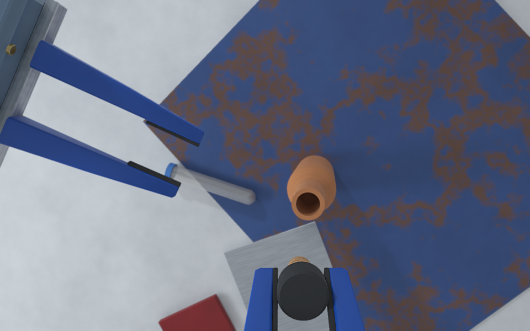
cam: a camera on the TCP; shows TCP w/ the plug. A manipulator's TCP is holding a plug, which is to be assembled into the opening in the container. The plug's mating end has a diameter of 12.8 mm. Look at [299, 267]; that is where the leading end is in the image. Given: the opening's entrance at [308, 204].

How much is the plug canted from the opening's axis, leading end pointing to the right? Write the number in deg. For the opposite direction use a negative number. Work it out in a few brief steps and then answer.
Leading end at [299, 267]
30 mm back along its center line: [302, 296]
If it were straight, that would be at [293, 300]
The difference has a component of 9.5 px to the right
At about 2.93 px/mm, that's 9.5 / 2.93 = 3.2 mm
Its tail end leans asin(3.2 / 30) = 6° that way, so its leading end points to the left
Final answer: -6

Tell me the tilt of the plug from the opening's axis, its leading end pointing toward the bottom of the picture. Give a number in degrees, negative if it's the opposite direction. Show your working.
Leading end at [299, 267]
30 mm back along its center line: [302, 296]
If it were straight, that would be at [293, 300]
The difference has a component of 4.4 px toward the top of the picture
At about 2.79 px/mm, that's 4.4 / 2.79 = 1.6 mm
Its tail end leans asin(1.6 / 30) = 3° that way, so its leading end points toward the bottom of the picture
Final answer: 3

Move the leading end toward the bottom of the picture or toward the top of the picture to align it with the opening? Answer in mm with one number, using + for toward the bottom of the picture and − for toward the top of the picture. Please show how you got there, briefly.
Leading end at [299, 267], opening at [308, 204]
Gap along the axis ≈ 57.5 mm
Pushed straight in, it lands at [306, 230]
Its miss has a component of 25.9 px toward the bottom of the picture
Scale that way ≈ 1.73 px/mm
Offset = 25.9 / 1.73 = 15.0 mm
Final answer: -15.0

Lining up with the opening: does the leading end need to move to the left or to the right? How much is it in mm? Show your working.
Leading end at [299, 267], opening at [308, 204]
Gap along the axis ≈ 57.5 mm
Pushed straight in, it lands at [306, 230]
Its miss has a component of 1.3 px to the left
Scale that way ≈ 1.78 px/mm
Offset = 1.3 / 1.78 = 0.7 mm
Final answer: Right, 0.7 mm
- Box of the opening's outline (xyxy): [296, 192, 320, 215]
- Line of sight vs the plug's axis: 18°
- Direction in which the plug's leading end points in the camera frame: [0.04, -0.06, 1.00]
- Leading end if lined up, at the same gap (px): [301, 232]
